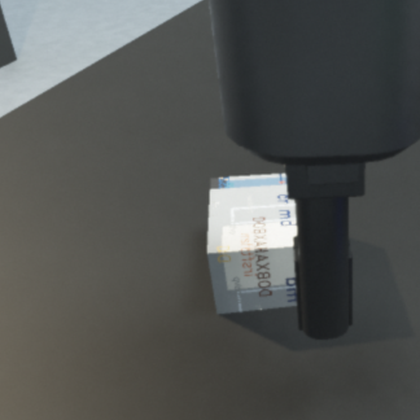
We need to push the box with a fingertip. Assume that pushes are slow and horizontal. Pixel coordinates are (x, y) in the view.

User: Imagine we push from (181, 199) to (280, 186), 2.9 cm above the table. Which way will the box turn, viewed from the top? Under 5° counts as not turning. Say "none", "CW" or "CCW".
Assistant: CW
